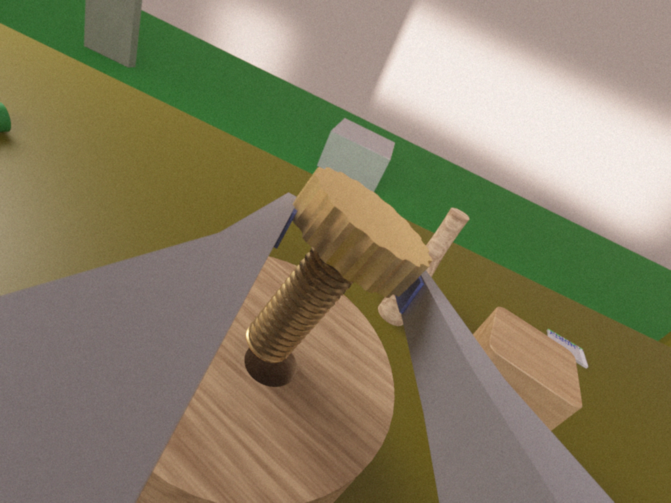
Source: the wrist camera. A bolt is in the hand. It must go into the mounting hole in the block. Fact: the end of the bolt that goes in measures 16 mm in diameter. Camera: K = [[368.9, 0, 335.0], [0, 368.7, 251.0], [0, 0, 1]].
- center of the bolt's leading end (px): (266, 343)
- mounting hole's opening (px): (271, 362)
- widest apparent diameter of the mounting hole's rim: 55 px
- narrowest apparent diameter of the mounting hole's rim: 44 px
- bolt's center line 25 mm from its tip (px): (310, 291)
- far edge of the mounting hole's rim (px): (279, 343)
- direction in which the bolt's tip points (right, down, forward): [-0.59, 0.71, 0.39]
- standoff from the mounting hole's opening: 4.3 mm
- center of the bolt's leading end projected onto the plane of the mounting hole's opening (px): (262, 351)
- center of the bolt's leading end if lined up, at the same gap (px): (275, 354)
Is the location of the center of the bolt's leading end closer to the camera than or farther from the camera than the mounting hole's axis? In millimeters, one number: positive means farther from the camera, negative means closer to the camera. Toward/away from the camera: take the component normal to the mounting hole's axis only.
2.6
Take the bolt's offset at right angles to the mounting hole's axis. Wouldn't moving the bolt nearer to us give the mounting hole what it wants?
Yes
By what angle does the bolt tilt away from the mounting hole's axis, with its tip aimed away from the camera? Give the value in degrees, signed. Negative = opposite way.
-7
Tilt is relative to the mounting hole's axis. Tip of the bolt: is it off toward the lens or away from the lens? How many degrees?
Toward the lens, 7°
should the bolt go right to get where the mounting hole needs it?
yes
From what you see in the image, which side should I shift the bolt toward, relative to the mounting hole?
The right
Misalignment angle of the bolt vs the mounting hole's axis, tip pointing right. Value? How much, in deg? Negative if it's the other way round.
-12
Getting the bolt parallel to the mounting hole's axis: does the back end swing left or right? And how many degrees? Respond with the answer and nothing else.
12° left
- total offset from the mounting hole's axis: 4.8 mm
